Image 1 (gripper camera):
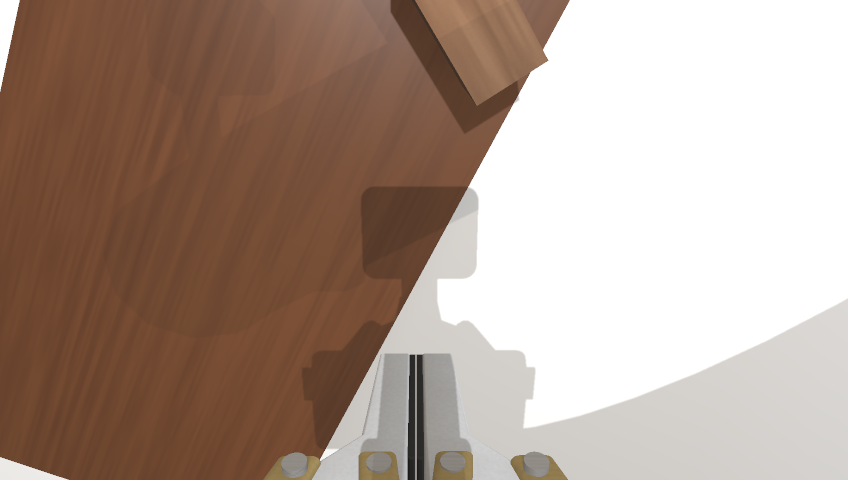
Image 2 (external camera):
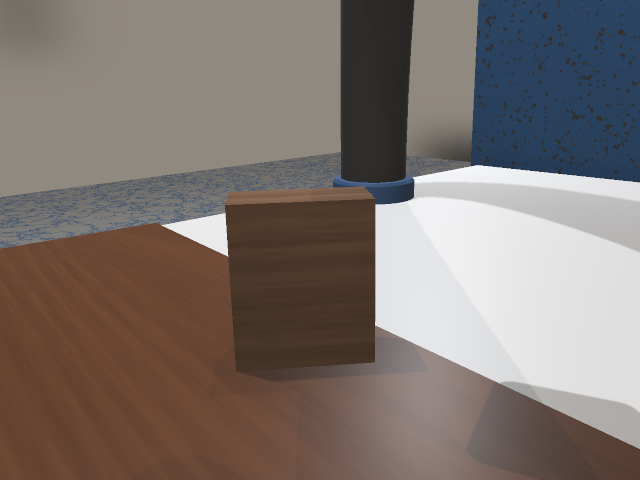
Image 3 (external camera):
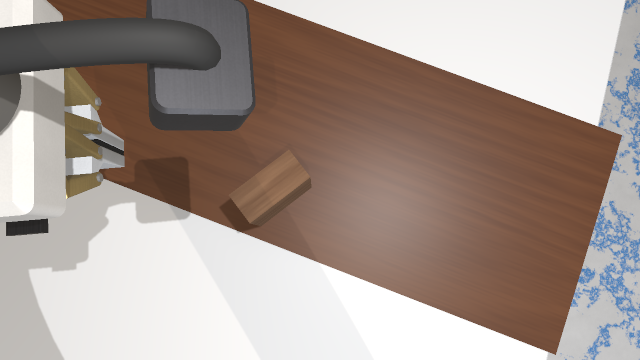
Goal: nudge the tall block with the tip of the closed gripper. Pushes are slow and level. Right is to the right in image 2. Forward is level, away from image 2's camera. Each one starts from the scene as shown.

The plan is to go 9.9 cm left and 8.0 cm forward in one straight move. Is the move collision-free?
Yes

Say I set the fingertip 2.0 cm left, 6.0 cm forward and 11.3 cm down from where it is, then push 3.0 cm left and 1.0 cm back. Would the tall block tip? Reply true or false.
false
